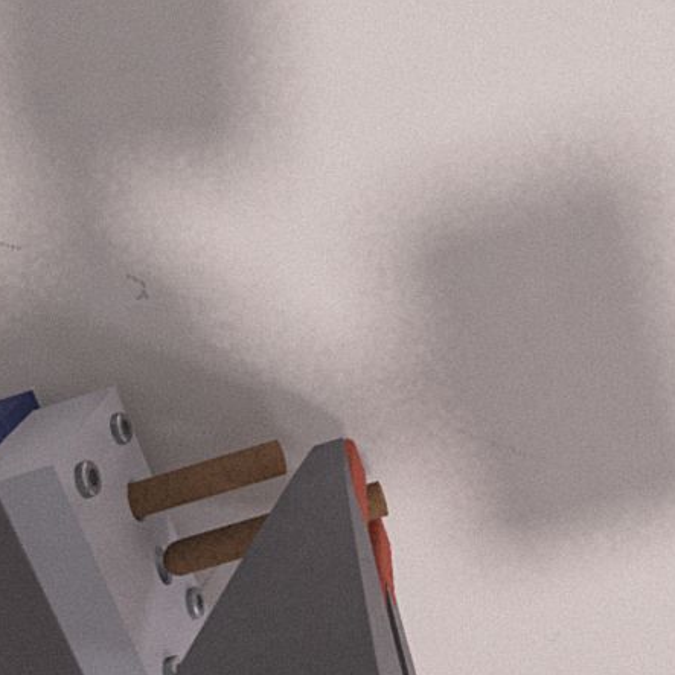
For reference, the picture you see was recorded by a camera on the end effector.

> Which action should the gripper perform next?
It's lined up and straight, so slide it straight in.
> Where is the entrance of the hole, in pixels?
(164, 562)
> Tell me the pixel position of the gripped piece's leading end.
(164, 562)
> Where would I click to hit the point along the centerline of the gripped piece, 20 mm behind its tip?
(283, 527)
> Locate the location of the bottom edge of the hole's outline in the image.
(167, 581)
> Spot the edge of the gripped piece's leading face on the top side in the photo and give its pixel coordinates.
(163, 554)
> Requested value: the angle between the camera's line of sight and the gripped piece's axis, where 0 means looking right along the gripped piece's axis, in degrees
68
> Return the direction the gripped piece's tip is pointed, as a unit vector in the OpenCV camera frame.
[-0.95, 0.30, 0.07]
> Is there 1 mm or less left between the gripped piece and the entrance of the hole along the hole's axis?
Yes
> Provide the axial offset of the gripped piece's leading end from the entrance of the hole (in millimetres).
0
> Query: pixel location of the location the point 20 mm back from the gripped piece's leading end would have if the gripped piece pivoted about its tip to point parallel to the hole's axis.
(283, 527)
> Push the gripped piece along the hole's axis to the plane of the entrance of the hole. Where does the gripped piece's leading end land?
(163, 562)
